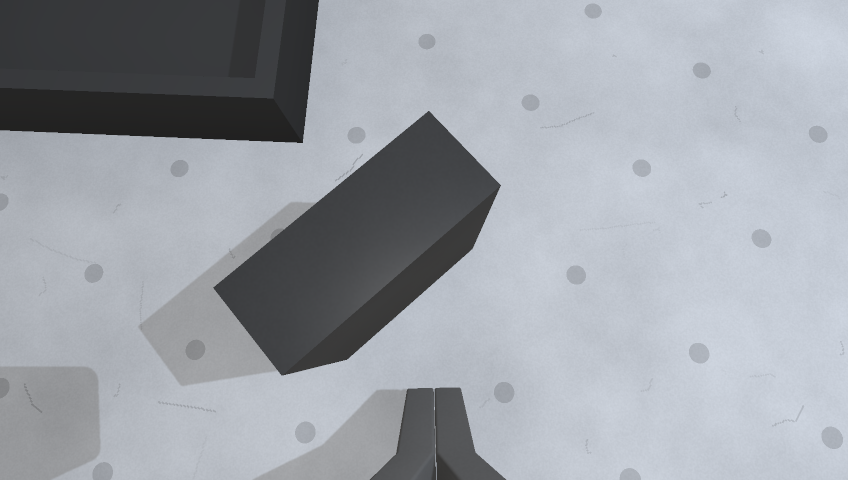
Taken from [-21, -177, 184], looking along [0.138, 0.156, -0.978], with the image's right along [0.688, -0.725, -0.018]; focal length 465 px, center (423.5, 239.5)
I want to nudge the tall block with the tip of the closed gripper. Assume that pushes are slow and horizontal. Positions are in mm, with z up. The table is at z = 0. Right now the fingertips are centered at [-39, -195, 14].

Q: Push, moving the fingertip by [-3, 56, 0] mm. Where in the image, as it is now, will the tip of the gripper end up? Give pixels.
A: [317, 309]

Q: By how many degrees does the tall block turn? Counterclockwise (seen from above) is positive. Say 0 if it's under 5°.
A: -39
